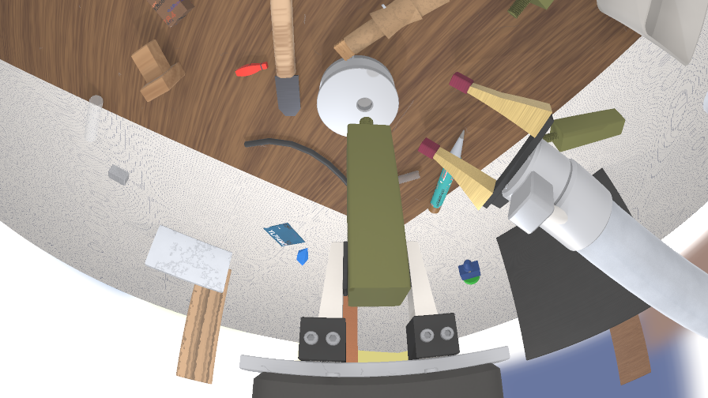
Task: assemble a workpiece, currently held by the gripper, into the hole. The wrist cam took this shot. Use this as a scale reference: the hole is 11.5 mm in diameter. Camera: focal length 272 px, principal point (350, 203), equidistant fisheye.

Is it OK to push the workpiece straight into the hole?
Yes. It's lined up and straight, so push it straight in.
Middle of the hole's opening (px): (364, 104)
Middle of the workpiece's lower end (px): (366, 122)
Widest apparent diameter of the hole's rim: 15 px
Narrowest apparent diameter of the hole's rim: 12 px
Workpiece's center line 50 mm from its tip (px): (369, 170)
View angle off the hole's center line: 30 degrees
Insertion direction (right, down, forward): [0.00, -0.77, 0.63]
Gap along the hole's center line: 24.7 mm
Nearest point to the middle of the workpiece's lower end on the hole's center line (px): (366, 122)
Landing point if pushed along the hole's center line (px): (364, 104)
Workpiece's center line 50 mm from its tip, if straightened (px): (369, 170)
